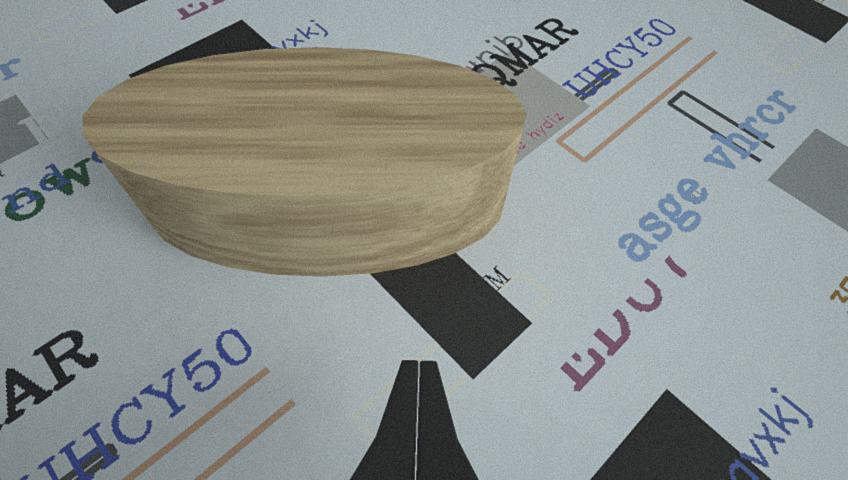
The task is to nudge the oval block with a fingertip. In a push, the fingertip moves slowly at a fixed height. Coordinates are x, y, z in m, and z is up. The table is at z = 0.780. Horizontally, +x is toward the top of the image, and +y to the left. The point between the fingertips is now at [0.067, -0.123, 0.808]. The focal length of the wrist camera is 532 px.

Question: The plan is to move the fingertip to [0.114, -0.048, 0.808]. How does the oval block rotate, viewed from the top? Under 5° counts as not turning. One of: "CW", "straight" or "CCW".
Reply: straight

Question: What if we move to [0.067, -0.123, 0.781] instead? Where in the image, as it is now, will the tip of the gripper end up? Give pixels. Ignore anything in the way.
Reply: [417, 414]

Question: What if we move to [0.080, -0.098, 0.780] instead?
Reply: [320, 362]
